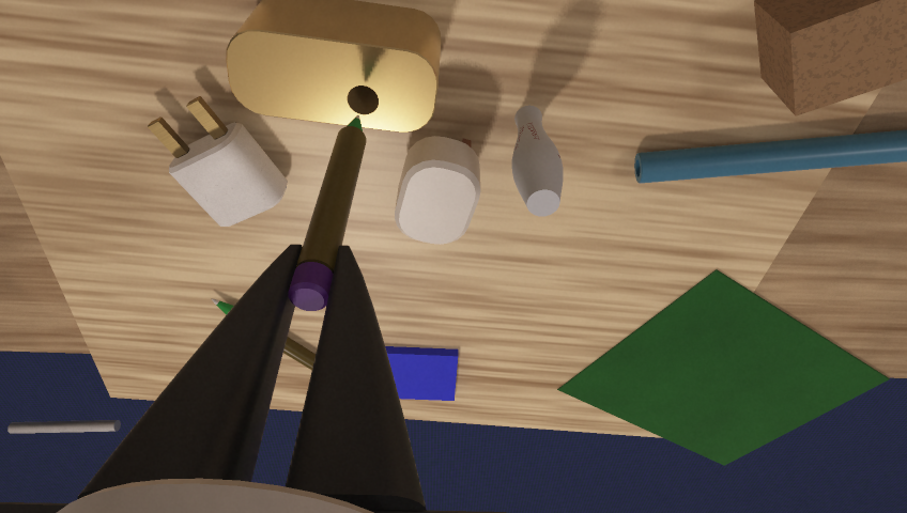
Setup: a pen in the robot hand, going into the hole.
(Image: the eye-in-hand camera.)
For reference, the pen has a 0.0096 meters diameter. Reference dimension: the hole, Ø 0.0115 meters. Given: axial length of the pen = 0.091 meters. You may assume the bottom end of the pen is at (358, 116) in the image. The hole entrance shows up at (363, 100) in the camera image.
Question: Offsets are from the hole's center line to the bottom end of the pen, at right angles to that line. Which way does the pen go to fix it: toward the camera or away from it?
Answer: Toward the camera, 1 mm.
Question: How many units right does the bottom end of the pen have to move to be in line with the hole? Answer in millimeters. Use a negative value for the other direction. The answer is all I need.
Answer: 0
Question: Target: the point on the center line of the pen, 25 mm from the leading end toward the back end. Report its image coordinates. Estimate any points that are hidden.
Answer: (347, 153)
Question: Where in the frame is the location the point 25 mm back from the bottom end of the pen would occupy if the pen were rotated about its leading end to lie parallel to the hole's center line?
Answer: (347, 153)
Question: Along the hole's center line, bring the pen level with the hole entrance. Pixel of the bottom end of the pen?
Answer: (362, 102)
